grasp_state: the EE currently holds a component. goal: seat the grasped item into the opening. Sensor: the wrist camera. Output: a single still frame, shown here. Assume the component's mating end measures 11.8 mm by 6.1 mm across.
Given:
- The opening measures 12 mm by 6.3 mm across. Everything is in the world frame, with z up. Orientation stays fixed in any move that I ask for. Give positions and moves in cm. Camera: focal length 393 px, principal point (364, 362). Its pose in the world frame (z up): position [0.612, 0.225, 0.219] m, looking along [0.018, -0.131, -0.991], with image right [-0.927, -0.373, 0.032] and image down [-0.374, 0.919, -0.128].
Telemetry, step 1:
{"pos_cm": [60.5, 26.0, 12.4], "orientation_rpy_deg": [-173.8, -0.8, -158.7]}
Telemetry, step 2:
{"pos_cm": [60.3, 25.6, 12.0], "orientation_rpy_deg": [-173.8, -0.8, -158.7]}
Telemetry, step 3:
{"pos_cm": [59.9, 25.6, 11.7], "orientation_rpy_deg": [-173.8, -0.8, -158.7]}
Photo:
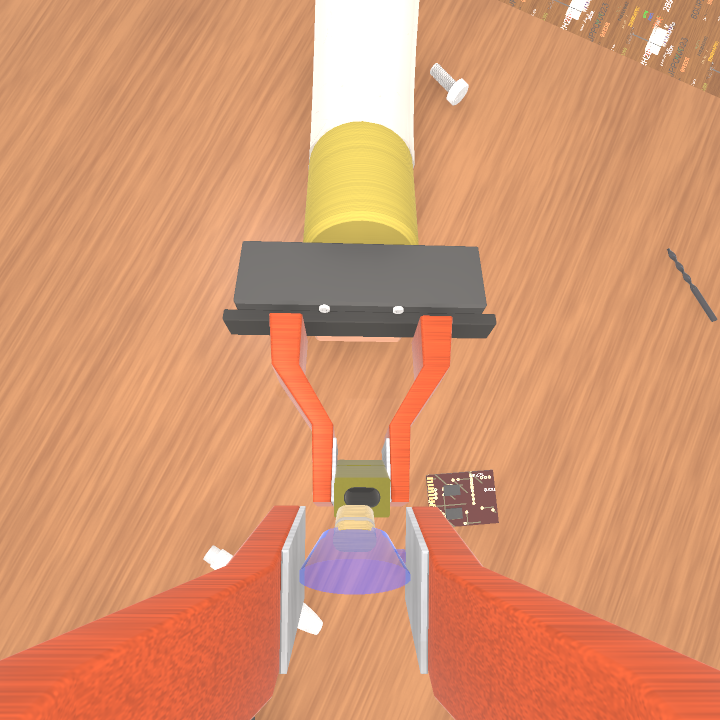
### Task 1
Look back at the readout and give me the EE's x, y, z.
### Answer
[59.9, 25.6, 11.7]

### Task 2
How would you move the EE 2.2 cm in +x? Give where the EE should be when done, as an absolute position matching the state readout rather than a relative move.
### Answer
[62.1, 25.6, 11.7]

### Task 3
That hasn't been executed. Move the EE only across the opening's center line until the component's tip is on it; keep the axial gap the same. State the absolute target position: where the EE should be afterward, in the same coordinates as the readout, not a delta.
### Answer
[59.7, 25.4, 11.7]

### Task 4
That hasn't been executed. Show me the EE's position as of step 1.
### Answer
[60.5, 26.0, 12.4]
